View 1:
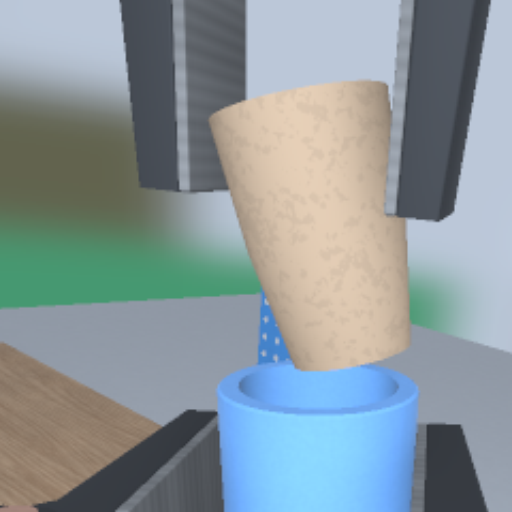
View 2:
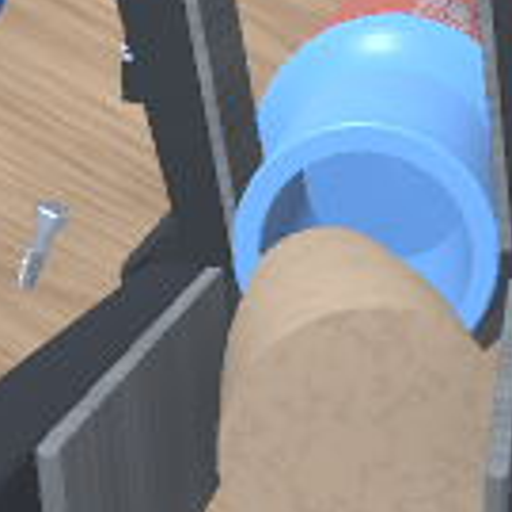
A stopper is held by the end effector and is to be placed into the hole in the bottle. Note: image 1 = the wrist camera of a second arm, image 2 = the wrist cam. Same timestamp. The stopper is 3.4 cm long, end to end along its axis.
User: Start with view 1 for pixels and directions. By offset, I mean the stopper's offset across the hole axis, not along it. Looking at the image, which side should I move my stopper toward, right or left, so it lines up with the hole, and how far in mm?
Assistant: Left, 4.9 mm
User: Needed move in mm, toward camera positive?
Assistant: 3.5 mm
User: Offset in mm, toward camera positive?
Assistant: -3.5 mm
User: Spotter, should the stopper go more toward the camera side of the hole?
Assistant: Yes
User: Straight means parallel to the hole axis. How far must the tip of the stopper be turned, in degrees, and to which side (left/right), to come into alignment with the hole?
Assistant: 13 degrees, left
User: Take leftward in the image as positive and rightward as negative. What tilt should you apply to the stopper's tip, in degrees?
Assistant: 13°
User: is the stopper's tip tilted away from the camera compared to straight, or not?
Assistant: no
